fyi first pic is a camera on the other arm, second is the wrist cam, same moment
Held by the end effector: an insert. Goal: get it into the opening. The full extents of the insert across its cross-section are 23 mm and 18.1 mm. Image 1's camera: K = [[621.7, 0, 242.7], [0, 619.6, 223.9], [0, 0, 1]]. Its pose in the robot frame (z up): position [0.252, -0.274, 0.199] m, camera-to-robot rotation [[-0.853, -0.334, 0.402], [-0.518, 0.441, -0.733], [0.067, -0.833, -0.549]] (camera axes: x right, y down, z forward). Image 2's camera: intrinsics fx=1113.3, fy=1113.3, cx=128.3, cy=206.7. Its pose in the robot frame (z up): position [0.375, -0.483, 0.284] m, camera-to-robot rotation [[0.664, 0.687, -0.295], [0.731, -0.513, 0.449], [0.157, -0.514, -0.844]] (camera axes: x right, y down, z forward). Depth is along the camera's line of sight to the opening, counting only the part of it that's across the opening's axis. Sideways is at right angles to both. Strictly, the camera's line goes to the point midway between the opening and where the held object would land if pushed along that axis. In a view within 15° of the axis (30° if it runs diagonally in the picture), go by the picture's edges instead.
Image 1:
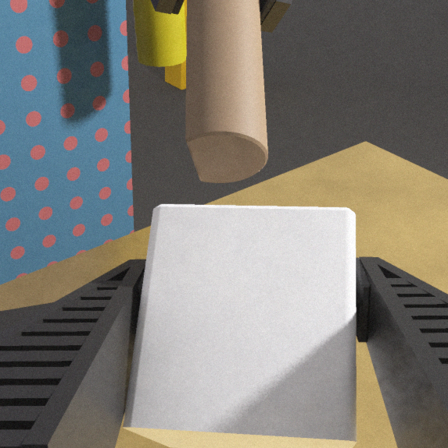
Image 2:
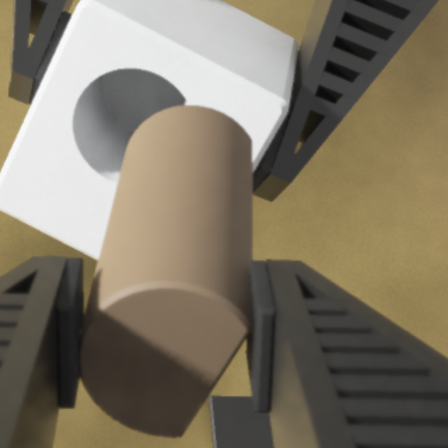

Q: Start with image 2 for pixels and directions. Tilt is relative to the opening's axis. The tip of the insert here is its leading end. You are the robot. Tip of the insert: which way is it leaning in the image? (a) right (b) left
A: b
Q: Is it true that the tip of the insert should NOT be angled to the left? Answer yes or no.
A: yes
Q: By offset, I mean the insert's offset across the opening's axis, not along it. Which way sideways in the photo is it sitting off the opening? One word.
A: right
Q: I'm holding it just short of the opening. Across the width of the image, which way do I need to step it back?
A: To the left.
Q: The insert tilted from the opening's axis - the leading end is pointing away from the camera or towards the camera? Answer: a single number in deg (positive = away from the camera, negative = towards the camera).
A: -1.4
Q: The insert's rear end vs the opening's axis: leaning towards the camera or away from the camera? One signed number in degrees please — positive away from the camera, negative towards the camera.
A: 1.4
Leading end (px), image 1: (220, 160)
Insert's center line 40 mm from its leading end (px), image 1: (217, 32)
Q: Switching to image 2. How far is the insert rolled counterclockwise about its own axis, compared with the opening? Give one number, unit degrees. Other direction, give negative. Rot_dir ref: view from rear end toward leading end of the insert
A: -1.0
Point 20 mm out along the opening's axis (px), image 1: (272, 162)
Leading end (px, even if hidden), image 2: (191, 167)
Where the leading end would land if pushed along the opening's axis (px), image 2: (203, 134)
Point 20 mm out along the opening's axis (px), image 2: (112, 166)
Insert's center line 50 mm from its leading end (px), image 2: (173, 325)
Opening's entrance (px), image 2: (133, 128)
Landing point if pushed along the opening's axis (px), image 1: (213, 226)
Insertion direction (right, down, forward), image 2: [0.18, -0.38, 0.91]
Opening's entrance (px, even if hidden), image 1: (268, 237)
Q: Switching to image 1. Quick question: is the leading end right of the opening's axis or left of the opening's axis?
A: Left
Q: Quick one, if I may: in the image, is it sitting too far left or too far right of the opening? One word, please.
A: left
